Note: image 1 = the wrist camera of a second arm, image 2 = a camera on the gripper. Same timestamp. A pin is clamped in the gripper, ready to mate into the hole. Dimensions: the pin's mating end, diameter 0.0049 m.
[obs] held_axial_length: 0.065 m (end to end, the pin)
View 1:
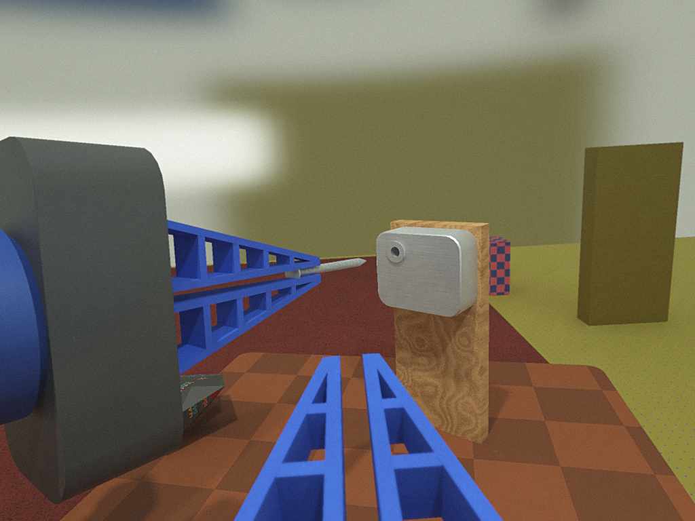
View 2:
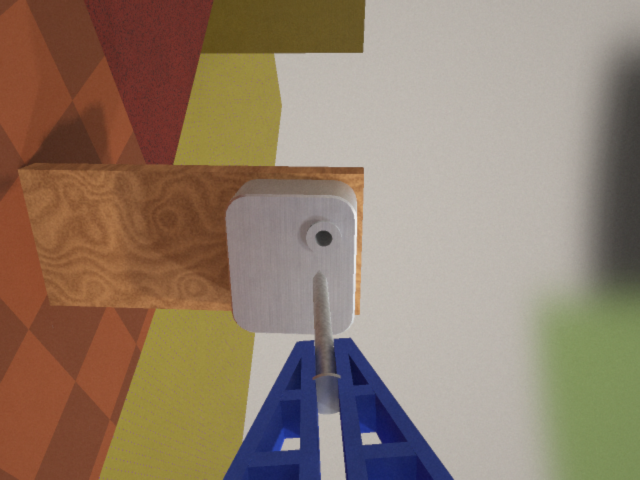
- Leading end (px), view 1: (365, 260)
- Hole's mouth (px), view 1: (395, 252)
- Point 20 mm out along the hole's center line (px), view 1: (378, 257)
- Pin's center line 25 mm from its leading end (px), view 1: (340, 265)
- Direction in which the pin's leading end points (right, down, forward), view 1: [0.63, -0.10, 0.77]
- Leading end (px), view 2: (319, 271)
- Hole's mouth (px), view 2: (323, 238)
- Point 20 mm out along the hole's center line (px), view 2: (320, 258)
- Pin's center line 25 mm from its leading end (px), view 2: (321, 306)
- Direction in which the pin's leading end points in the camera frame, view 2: [-0.03, -0.37, 0.93]
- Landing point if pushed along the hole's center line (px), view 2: (324, 237)
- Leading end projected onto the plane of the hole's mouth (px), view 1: (394, 251)

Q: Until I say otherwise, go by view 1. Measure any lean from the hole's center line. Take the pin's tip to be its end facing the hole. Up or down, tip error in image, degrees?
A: Down 5°

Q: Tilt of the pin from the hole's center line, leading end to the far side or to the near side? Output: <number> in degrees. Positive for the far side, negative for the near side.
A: +2
